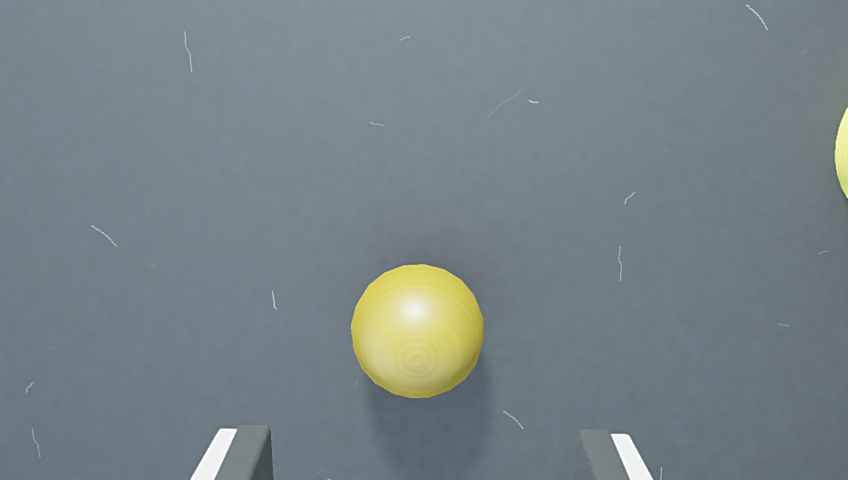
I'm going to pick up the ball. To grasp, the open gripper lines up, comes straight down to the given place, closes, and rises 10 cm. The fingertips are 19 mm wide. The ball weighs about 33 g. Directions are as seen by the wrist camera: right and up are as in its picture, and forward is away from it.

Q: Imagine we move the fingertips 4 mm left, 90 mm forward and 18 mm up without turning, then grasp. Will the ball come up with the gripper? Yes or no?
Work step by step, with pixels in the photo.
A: Open fingertips: (313, 336) and (511, 338)
Their height above the table: 26 mm
Way in: clear.
The fingers overlap it by 21 mm from their tips.
Width at the pads: 46 mm
Once gripped, the pads press on it about 10° from head-on.
Weight: about 33 g
Center of mass: (417, 330), 2 mm horizontally from the middle of where it's gripped
The pads can hold that.
Answer: Yes
